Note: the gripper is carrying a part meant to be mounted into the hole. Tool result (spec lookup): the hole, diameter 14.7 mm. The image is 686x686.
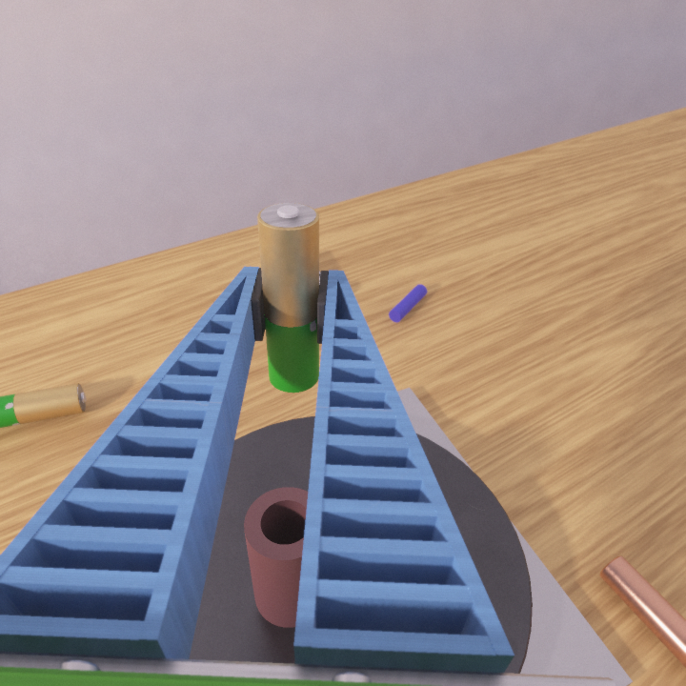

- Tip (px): [294, 376]
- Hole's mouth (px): [285, 521]
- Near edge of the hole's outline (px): [286, 544]
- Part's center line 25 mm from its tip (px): [291, 304]
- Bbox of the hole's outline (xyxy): [260, 500, 311, 544]
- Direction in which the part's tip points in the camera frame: [-0.03, 0.78, 0.62]
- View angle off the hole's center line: 33°
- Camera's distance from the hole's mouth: 17.5 cm
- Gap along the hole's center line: 0.0348 m
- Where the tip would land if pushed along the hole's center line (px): [297, 454]
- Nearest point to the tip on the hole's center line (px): [280, 444]
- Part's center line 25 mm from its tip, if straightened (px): [291, 306]

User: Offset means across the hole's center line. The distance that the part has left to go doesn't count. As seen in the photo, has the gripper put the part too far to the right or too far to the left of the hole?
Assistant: It has put it too far to the right.

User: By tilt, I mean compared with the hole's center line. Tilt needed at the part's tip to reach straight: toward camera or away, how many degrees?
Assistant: Away, 2°

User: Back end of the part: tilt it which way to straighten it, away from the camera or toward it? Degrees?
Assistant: Toward the camera, 2°

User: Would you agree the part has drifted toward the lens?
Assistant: No
